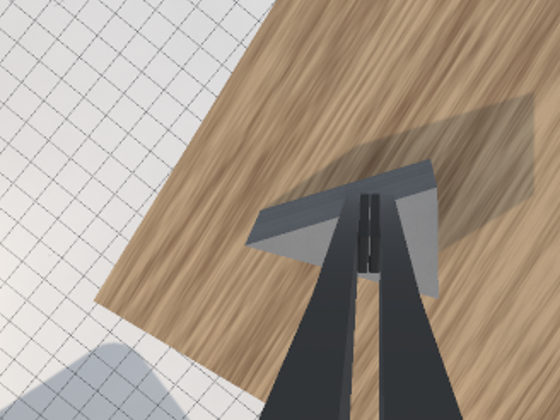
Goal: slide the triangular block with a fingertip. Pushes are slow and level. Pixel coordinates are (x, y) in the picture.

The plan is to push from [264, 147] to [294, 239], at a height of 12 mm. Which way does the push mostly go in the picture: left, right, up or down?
down

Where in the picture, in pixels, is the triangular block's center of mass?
[373, 225]

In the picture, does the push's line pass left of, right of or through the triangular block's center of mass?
Left of it

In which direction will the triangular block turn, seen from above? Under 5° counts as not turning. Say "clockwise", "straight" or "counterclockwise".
counterclockwise
